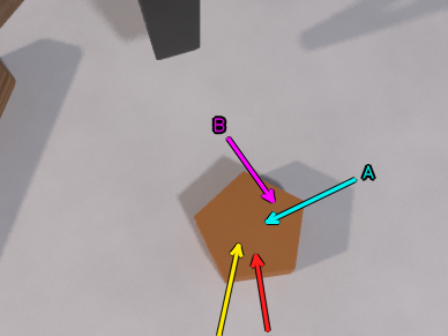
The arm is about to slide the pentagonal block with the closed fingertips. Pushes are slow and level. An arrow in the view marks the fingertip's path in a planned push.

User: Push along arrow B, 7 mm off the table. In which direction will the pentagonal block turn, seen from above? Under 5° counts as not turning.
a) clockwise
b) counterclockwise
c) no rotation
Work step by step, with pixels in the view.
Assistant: The push goes from (228, 138) to (272, 200).
In the view, it goes mostly down.
The center of mass is at (251, 230).
The push's line passes right of the center of mass.
Pushing down, right of the center of mass, turns it clockwise.
Answer: a
